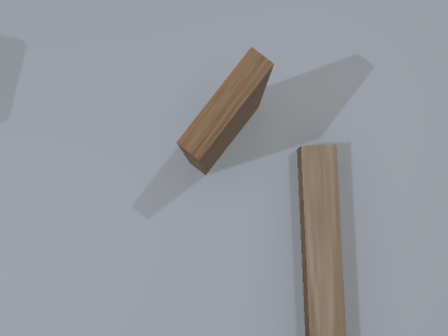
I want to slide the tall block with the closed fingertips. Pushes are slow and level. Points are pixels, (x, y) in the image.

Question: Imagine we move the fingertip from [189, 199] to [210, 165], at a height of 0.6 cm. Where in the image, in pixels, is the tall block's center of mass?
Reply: [224, 121]

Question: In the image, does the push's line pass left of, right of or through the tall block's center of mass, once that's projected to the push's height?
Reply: Through it

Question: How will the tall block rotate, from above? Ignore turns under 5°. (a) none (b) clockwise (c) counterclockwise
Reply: a
